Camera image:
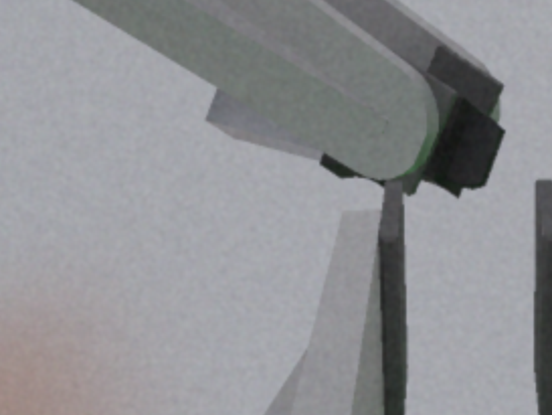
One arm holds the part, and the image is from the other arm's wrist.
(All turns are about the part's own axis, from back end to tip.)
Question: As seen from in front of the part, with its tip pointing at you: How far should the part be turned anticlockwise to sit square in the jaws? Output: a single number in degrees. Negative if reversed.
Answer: +27

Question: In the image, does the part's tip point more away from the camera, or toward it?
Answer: toward

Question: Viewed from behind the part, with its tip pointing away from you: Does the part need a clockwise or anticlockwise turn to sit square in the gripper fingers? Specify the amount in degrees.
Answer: clockwise, 27°

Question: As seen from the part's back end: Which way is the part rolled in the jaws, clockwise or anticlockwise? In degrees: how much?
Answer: anticlockwise, 27°

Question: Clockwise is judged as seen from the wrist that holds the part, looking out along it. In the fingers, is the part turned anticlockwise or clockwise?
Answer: anticlockwise
